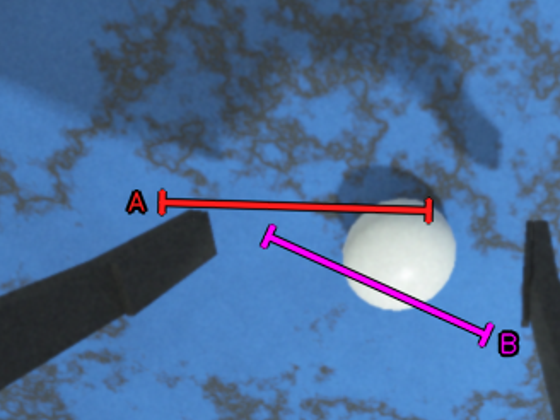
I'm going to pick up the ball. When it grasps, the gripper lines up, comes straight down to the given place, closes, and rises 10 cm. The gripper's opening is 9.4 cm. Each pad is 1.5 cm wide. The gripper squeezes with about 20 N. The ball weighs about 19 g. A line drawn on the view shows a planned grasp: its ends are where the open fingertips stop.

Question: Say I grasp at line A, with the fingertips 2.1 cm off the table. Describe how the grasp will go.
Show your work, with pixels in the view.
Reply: Open fingertips: (162, 202) and (428, 210)
Way in: a finger hits the ball at (423, 241).
Answer: A finger hits the ball on the way in.
